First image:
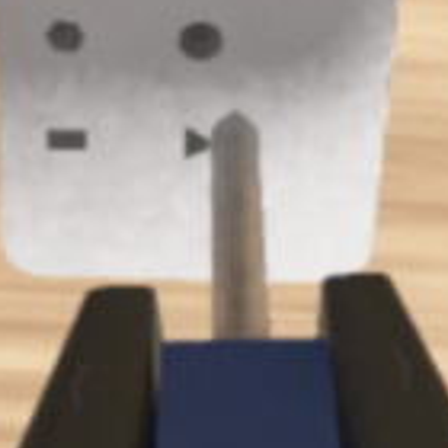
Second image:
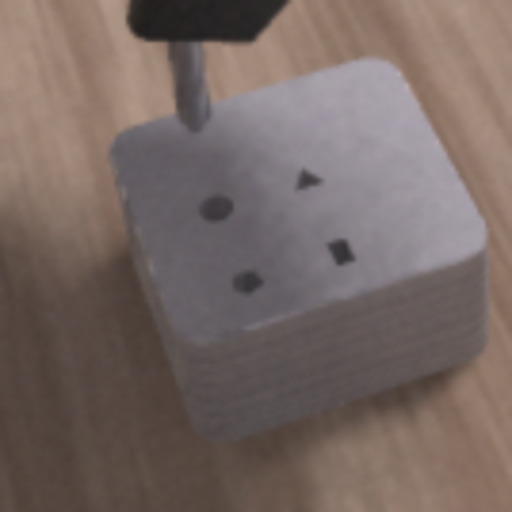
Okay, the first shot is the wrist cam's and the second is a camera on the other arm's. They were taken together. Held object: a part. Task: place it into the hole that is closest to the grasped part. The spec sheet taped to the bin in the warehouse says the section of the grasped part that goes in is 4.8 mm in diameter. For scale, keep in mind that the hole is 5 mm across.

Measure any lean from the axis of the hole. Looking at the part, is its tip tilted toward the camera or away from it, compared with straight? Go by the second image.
toward
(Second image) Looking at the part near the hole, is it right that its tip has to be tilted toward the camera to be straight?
No
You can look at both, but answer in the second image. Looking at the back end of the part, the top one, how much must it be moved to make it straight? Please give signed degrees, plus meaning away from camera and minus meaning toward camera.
-2.0°
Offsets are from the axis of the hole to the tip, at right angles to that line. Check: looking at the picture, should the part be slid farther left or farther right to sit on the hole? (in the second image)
Farther right
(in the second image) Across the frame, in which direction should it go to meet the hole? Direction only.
right
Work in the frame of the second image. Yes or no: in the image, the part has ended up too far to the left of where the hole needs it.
Yes
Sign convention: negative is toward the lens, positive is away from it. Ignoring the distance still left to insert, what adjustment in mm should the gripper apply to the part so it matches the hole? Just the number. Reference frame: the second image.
-3.7
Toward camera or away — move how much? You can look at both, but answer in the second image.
3.7 mm toward the camera.
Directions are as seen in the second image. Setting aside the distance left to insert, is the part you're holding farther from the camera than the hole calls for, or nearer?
Farther
